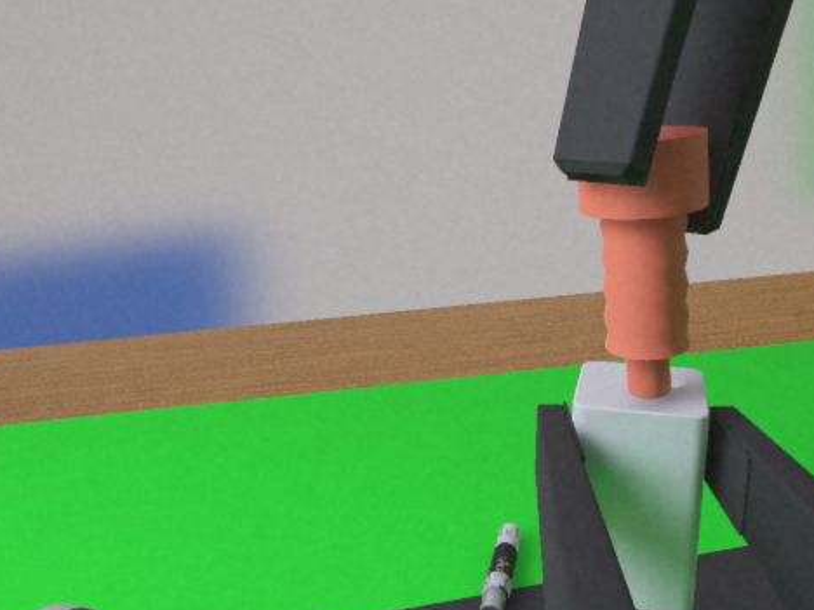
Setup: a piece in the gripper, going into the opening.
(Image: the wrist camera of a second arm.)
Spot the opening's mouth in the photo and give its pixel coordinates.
(664, 380)
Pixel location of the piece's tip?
(649, 390)
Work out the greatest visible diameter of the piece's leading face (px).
42
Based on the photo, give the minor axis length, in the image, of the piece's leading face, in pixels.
17
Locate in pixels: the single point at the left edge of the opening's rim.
(643, 378)
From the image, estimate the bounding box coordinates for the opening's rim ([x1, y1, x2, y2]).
[643, 372, 686, 387]
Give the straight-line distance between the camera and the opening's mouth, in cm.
17.7 cm
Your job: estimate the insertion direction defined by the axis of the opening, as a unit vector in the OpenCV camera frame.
[0.00, 0.97, 0.25]
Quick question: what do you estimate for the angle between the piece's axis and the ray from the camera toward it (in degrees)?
66
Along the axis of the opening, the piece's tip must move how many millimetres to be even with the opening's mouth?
2 mm
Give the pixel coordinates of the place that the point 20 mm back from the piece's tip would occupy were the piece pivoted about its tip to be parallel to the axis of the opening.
(655, 292)
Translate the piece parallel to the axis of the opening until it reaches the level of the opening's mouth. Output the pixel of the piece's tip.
(648, 399)
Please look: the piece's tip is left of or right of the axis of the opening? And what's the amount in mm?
3 mm left
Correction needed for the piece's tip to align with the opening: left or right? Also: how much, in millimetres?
3 mm right
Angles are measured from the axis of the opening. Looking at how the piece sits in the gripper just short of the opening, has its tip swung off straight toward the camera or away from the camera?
Its tip has swung 3° away from the camera.
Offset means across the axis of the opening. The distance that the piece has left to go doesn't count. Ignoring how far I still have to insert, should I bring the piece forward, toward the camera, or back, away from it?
I should bring it back.
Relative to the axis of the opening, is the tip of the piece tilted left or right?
Right
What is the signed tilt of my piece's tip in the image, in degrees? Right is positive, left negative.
5°
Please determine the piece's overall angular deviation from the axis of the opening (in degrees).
6
